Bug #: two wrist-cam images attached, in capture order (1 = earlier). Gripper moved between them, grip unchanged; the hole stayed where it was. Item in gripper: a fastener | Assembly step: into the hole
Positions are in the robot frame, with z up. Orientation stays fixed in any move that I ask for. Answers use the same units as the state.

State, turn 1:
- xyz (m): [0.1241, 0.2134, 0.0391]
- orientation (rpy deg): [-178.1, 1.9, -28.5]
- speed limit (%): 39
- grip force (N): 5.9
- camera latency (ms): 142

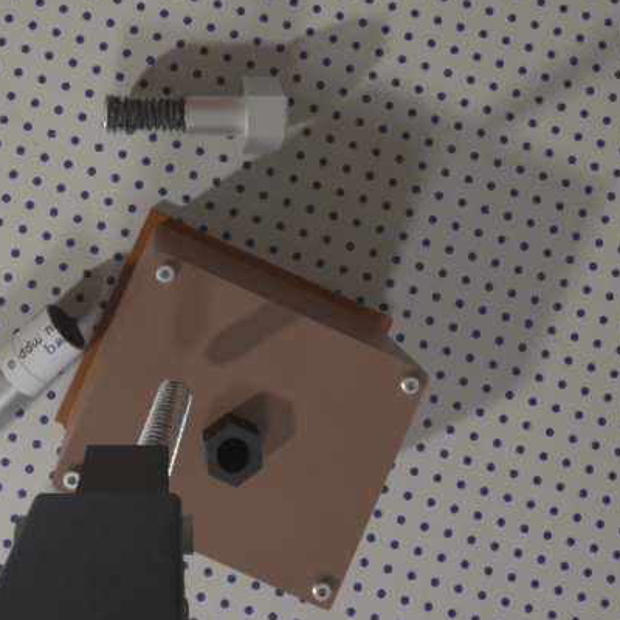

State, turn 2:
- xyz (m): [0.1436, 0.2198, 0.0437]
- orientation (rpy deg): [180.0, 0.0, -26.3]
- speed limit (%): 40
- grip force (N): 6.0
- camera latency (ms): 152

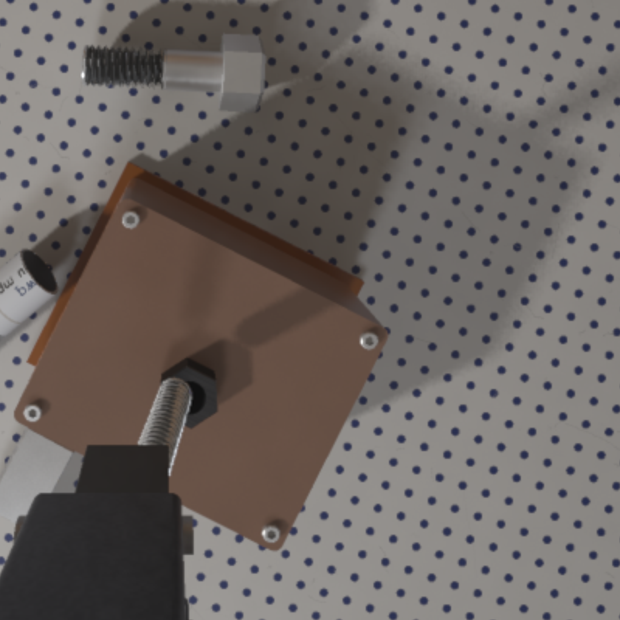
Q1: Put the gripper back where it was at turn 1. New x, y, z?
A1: [0.1241, 0.2134, 0.0391]

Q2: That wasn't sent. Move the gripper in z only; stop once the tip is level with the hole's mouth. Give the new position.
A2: [0.1436, 0.2198, 0.0373]

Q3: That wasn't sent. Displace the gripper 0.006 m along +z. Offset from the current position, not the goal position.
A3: [0.0000, 0.0000, 0.0060]
